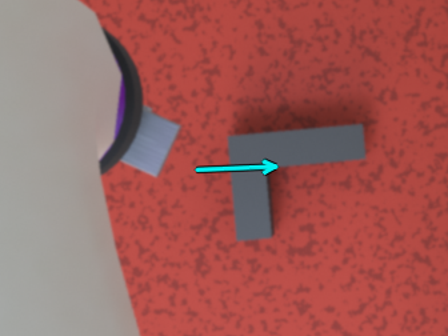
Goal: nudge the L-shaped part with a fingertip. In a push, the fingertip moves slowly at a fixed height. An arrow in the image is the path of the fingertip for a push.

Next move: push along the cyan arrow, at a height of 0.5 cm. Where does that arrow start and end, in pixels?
From (197, 169) to (275, 166)

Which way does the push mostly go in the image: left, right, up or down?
right

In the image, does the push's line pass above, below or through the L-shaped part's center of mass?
Through it

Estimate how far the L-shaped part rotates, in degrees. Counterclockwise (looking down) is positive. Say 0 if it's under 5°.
0
